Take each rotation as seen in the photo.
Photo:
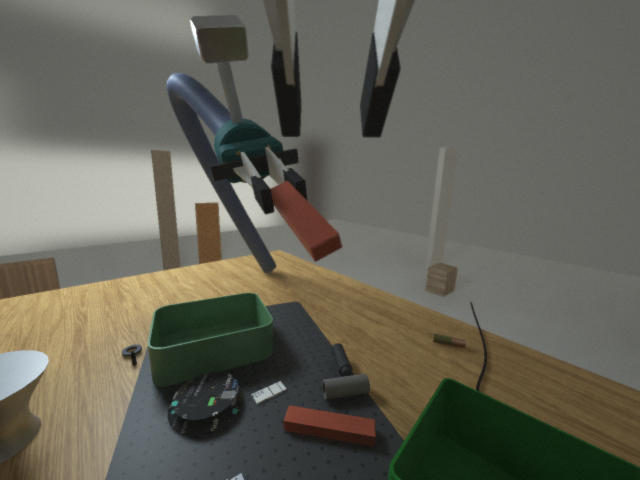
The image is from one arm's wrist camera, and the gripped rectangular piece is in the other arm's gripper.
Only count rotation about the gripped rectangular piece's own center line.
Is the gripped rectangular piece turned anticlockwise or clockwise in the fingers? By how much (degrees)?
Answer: 12° anticlockwise
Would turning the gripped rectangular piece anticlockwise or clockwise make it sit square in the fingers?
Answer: clockwise
